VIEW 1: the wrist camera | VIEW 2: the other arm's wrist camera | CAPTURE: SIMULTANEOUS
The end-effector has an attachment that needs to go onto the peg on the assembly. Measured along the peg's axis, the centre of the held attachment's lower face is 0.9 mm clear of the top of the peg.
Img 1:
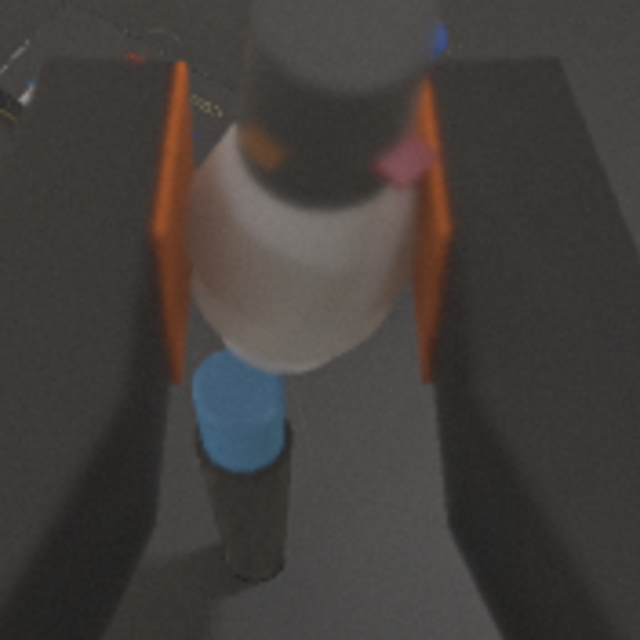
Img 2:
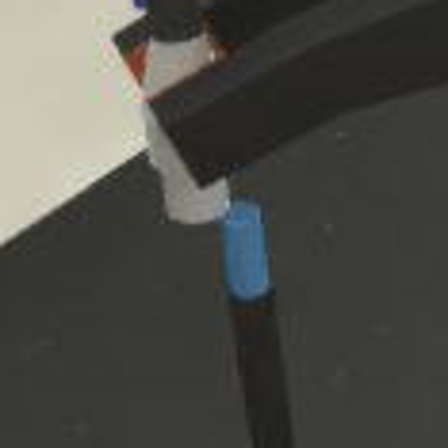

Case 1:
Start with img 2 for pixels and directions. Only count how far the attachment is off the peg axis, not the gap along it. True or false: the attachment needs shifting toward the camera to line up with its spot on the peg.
True
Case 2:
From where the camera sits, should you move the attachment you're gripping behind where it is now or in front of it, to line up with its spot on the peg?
In front
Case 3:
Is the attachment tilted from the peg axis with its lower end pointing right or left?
Left
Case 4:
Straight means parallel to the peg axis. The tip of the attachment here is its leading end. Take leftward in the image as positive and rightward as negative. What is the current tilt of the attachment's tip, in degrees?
2°
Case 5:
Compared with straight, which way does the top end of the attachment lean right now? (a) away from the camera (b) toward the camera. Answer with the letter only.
a
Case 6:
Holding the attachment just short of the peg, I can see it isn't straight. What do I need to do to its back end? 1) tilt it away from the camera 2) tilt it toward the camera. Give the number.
2
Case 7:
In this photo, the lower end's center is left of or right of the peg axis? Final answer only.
Left
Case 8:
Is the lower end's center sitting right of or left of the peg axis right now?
Left
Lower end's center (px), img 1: (284, 310)
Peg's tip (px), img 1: (238, 386)
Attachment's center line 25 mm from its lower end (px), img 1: (306, 210)
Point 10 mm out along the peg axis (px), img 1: (235, 353)
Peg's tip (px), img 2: (239, 211)
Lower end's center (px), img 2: (197, 207)
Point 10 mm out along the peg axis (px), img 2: (233, 169)
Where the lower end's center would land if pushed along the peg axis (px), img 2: (198, 211)
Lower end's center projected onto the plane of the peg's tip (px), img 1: (284, 313)
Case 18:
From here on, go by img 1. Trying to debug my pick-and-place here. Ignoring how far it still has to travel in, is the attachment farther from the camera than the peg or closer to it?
Farther
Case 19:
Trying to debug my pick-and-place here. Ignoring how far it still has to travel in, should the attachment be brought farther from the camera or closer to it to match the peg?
Closer
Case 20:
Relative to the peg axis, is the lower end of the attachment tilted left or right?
Left
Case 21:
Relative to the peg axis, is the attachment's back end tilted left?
No
